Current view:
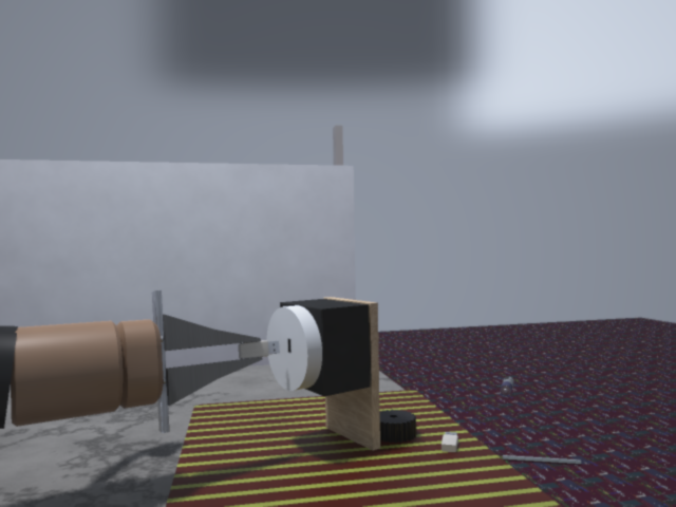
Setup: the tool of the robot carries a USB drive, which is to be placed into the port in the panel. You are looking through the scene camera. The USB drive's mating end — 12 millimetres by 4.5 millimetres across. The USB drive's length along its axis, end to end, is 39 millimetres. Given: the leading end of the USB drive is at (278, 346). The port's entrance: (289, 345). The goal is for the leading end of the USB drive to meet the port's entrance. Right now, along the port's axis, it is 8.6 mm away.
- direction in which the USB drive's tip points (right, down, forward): [0.86, -0.01, 0.52]
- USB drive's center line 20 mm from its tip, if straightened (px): (259, 349)
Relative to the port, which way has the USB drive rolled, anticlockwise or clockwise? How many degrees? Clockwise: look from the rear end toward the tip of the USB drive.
Unclear from this view: probably between 23° clockwise and 17° anticlockwise. I'd look again from closer, or from another side.
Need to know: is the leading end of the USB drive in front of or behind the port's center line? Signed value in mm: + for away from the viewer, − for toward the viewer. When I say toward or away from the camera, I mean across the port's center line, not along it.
6.2
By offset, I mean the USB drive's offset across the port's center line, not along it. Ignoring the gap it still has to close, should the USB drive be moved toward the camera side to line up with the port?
Yes
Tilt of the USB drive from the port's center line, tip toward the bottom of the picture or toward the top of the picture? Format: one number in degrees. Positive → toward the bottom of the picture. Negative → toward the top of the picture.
1
